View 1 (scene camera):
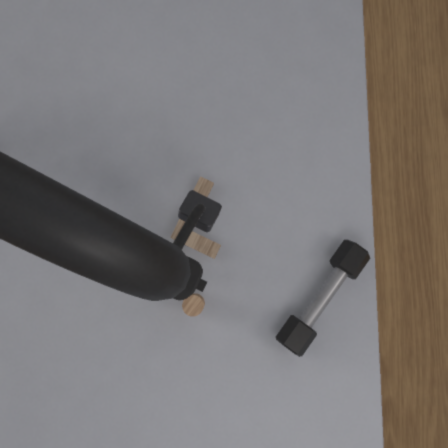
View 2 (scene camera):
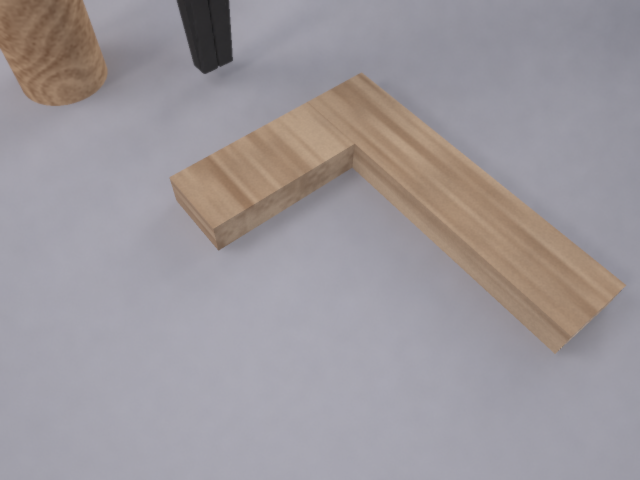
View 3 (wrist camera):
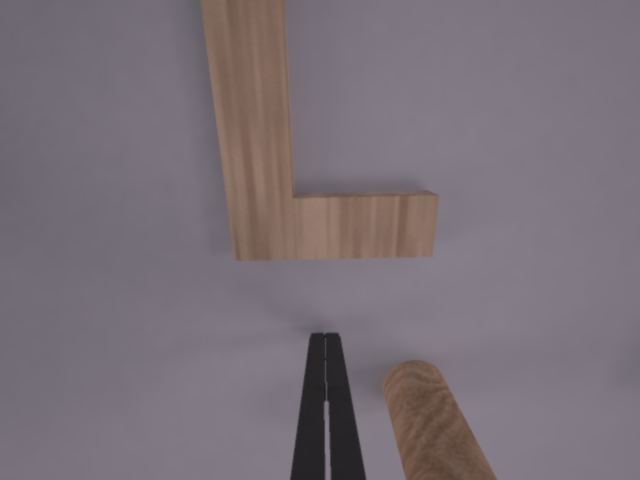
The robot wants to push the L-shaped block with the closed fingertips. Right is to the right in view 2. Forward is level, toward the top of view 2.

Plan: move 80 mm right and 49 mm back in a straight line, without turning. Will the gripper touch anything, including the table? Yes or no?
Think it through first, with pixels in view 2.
Path of the gripper's tip: (213, 63) to (441, 166)
Height above the table: 6 mm to 6 mm
After 42 mm, a finger hits the L-shaped block at (301, 117).
Answer: Yes
